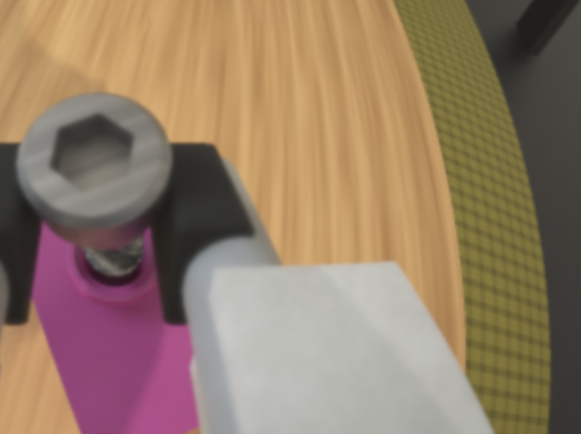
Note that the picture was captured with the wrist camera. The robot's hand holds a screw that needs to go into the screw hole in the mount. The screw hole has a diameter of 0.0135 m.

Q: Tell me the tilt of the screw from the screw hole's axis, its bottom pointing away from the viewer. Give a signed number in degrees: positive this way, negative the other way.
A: +8
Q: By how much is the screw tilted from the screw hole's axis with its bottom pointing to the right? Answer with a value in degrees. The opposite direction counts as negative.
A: +5
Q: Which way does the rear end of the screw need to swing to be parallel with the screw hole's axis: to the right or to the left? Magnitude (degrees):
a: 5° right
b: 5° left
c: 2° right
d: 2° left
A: a
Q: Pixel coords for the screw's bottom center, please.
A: (115, 248)
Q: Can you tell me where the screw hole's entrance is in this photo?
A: (115, 253)
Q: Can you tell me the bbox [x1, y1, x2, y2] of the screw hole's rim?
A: [83, 224, 147, 284]
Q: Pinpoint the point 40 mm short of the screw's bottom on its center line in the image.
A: (94, 161)
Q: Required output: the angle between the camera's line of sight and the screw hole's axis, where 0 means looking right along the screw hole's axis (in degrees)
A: 22°
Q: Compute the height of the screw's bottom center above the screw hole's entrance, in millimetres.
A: 2.2 mm
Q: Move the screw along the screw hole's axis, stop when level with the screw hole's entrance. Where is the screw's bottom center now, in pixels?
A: (115, 252)
